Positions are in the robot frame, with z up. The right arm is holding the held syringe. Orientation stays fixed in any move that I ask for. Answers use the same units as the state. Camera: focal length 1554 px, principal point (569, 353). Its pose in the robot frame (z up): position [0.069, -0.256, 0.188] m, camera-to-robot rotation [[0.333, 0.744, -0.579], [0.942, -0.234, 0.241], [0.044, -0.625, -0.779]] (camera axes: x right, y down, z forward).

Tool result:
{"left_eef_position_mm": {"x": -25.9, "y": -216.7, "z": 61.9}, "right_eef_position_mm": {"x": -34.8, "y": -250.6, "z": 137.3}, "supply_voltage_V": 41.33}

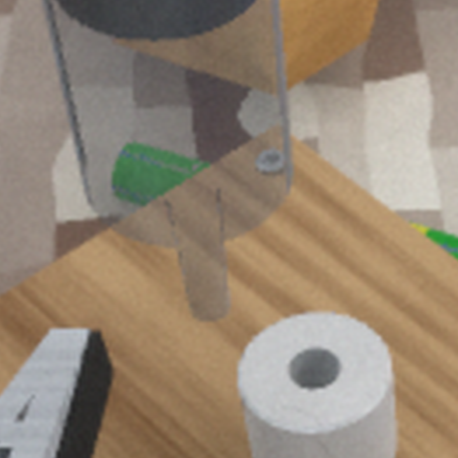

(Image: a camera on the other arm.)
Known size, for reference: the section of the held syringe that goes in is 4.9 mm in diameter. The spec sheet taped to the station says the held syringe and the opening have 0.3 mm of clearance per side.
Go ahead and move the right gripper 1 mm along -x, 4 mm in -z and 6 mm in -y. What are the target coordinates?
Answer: {"x": -35.8, "y": -256.6, "z": 133.3}
